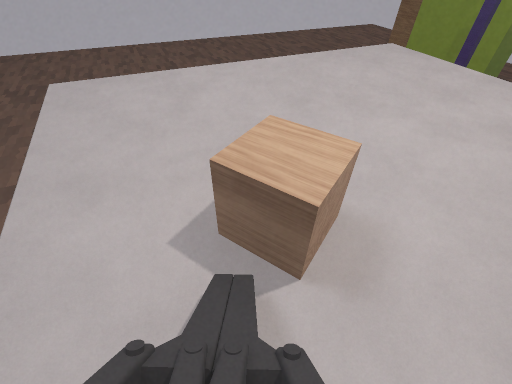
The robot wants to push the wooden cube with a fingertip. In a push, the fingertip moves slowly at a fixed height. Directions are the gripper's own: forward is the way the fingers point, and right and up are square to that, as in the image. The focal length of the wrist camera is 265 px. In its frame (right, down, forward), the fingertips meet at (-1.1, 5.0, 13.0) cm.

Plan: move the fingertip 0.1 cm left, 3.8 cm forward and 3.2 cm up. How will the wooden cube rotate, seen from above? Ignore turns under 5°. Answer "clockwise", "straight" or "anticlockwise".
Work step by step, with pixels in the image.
The push goes from (233, 293) to (238, 217).
In the image, it goes mostly up.
The center of mass is at (284, 192). Projected to the push's height, it's at (281, 215).
The push's line passes left of the center of mass.
Pushing up, left of the center of mass, turns it clockwise.
Answer: clockwise
